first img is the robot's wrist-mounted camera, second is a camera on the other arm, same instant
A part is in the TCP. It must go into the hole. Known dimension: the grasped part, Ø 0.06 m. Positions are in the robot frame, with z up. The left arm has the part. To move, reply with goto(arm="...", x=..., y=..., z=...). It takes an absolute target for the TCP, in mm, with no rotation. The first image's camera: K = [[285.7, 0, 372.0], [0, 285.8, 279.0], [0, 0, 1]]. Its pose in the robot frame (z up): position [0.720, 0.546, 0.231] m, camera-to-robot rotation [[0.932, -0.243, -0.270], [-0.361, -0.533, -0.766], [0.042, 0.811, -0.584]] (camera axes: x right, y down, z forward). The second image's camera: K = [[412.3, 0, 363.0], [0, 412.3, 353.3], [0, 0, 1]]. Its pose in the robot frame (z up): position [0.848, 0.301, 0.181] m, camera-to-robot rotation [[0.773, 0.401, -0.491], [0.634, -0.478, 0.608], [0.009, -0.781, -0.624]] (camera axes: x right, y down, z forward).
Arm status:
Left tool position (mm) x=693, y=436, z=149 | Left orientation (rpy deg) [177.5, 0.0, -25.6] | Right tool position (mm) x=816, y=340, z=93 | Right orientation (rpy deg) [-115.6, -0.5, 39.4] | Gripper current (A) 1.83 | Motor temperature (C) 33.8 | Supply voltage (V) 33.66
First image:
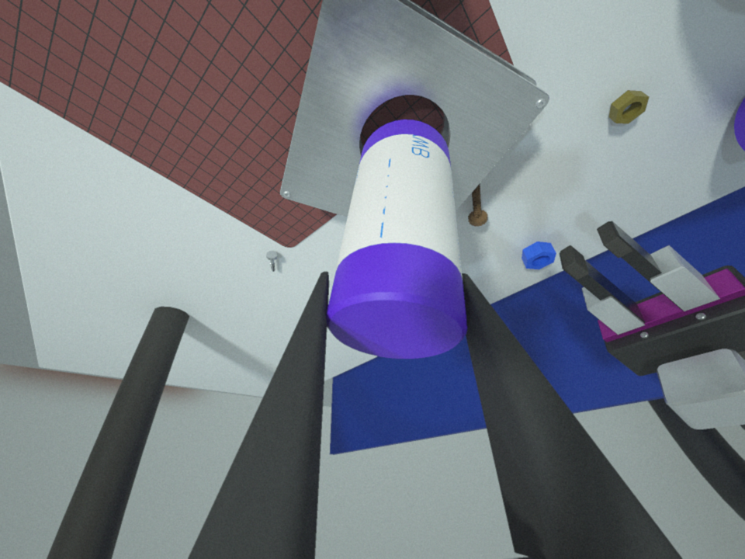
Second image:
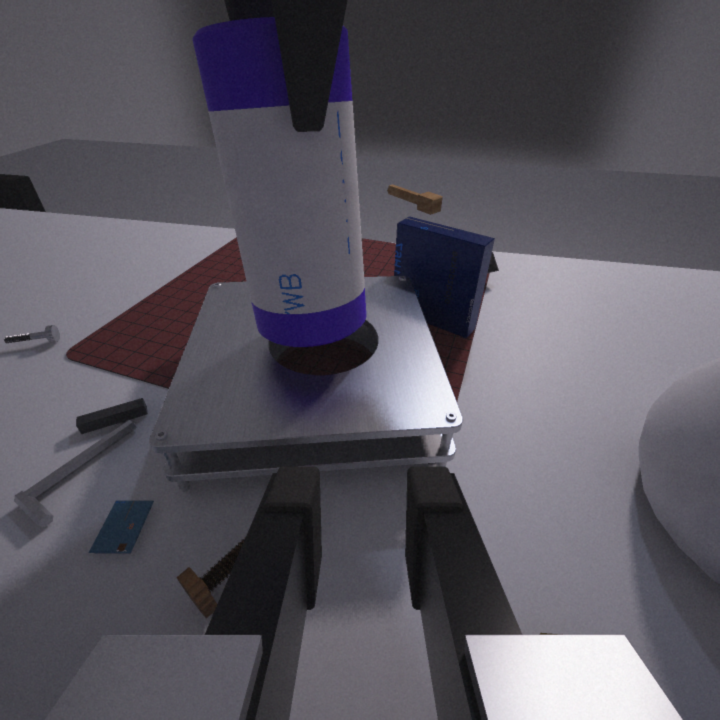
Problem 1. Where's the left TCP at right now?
x=693, y=436, z=149
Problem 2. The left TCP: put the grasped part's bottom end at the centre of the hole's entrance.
goto(arm="left", x=696, y=441, z=135)
